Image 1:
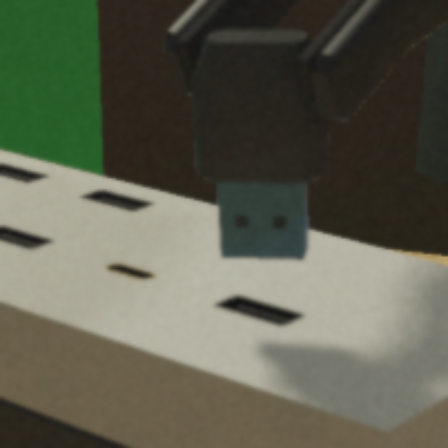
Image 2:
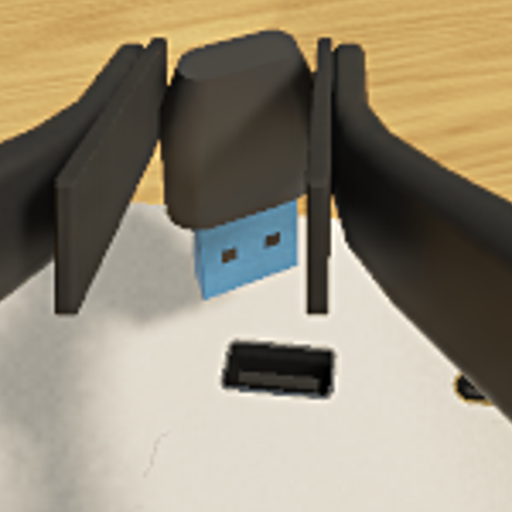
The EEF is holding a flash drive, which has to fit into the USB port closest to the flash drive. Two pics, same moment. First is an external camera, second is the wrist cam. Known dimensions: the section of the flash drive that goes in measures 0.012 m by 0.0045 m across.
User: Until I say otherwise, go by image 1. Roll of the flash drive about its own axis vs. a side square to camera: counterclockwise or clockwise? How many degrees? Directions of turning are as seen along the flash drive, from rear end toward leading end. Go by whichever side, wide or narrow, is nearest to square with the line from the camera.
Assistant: Clockwise, 10.3°
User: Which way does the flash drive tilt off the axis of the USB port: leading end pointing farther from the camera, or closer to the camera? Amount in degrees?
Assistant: Farther, 3.4°
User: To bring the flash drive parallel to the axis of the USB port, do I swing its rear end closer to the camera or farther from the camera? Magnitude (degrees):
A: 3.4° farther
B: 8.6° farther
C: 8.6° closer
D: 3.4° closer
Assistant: A
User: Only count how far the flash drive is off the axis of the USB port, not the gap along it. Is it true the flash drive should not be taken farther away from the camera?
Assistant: No
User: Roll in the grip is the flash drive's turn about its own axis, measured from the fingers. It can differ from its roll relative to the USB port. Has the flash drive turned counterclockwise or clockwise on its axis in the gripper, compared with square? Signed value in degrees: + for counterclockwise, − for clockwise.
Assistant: +23.8
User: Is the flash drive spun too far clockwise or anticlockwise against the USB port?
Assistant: anticlockwise
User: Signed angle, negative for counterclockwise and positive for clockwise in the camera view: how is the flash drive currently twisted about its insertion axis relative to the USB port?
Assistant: -29.1°
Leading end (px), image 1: (264,253)
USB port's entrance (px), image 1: (258,310)
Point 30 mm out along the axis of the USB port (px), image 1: (260,110)
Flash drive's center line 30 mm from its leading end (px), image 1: (257,45)
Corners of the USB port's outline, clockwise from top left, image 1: (214,305), (236,295), (304,315), (282,326)
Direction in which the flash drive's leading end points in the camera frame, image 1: [0.07, 0.87, 0.49]
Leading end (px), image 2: (247,269)
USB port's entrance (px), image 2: (279,368)
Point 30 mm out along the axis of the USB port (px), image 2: (272,186)
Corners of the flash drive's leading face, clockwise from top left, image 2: (194,272), (286,239), (299,267), (204,302)
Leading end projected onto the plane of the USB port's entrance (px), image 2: (250,331)
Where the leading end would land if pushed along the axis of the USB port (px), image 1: (264,326)
